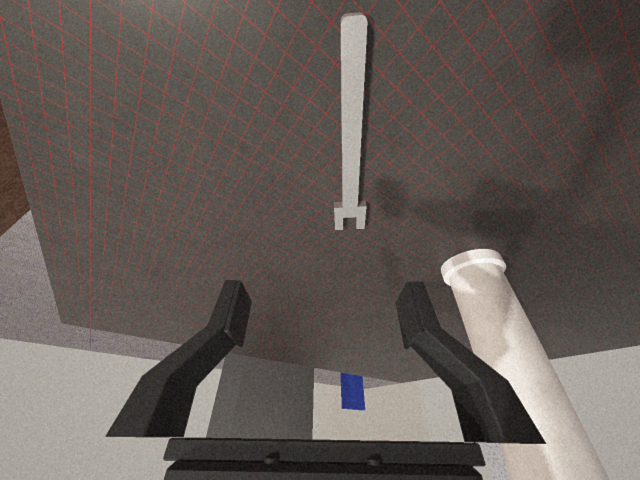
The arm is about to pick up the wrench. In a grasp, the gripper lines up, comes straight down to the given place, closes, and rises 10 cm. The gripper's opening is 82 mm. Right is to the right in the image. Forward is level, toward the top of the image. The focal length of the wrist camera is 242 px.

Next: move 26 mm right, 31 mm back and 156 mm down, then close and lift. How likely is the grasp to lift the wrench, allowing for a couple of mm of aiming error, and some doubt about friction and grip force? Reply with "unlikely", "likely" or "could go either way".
likely

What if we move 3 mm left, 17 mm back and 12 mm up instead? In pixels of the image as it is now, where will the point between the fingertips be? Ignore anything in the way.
(318, 325)

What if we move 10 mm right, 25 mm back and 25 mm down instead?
(337, 275)

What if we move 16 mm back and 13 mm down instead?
(323, 284)

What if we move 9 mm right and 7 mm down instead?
(340, 280)
